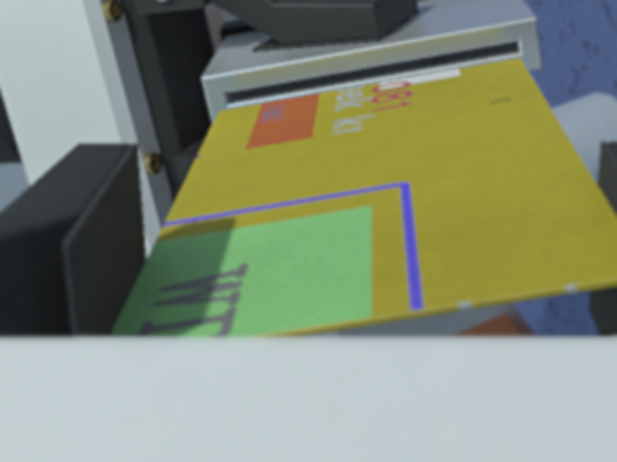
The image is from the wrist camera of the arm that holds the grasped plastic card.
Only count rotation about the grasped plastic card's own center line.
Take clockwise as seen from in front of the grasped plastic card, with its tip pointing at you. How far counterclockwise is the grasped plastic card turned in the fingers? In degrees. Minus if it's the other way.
-10
